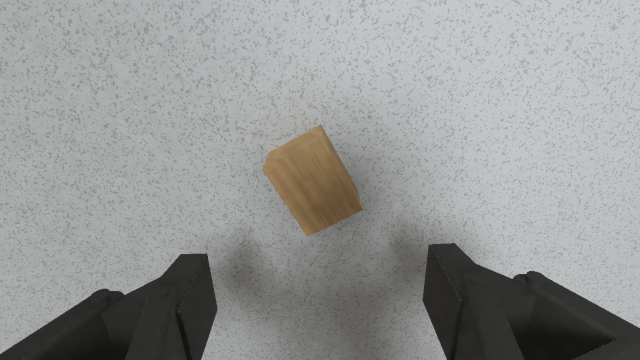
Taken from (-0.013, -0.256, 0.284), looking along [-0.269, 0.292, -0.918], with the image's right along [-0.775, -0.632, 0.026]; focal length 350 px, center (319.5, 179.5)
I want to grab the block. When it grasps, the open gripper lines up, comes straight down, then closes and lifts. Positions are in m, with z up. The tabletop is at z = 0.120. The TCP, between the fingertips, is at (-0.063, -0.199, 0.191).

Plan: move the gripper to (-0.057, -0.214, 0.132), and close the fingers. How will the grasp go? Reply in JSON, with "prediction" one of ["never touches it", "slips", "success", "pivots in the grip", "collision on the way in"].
{"prediction": "success"}

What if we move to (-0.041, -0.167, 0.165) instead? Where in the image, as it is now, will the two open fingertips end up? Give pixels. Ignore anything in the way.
(139, 264) and (311, 257)

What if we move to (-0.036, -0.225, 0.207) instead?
(161, 205) and (446, 194)
